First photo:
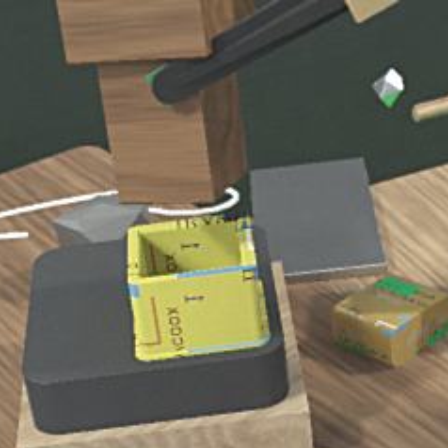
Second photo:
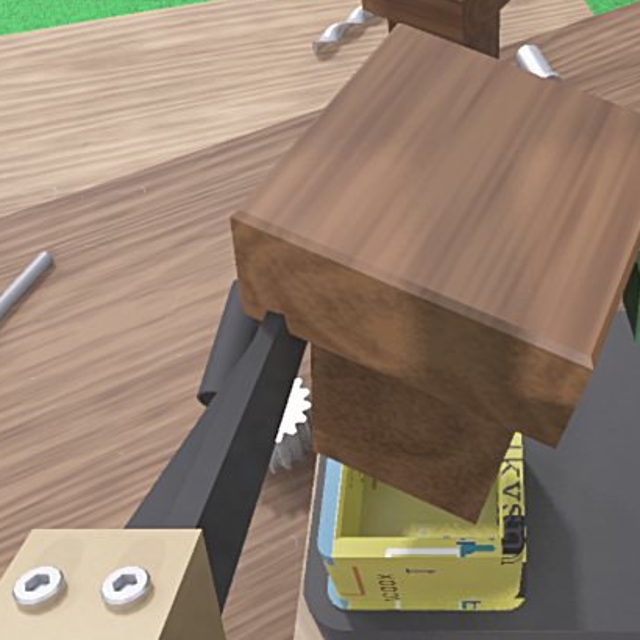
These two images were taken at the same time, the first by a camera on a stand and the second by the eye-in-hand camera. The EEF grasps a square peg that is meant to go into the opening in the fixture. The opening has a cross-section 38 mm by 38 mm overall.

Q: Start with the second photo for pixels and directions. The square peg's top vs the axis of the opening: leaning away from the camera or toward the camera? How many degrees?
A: 1° toward
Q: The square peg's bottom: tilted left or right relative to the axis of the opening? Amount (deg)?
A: 8° left
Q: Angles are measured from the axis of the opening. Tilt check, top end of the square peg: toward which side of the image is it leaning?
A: Right
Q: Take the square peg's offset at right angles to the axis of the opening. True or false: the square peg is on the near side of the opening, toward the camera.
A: True
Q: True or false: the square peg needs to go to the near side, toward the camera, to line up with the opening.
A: False
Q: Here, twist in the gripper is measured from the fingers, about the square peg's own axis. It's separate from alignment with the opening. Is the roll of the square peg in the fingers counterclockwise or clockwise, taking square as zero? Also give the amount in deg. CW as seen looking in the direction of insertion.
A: 22° clockwise
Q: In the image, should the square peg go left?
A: Yes
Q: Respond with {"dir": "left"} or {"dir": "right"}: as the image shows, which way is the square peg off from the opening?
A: {"dir": "right"}
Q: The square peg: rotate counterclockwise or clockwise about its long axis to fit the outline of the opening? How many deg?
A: 22° counterclockwise
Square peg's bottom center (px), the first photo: (184, 188)
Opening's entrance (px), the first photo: (190, 247)
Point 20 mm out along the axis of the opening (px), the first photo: (183, 199)
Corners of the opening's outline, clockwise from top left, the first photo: (140, 231), (236, 218), (242, 263), (141, 277)
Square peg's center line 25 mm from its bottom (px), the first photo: (175, 122)
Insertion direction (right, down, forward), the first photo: [0.12, 0.81, 0.57]
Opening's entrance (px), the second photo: (424, 461)
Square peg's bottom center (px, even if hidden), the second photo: (429, 418)
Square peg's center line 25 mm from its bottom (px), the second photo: (442, 356)
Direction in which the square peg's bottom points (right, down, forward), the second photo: [-0.14, 0.61, 0.78]
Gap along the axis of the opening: 23.5 mm
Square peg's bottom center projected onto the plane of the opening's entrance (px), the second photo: (433, 465)
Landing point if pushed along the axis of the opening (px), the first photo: (192, 244)
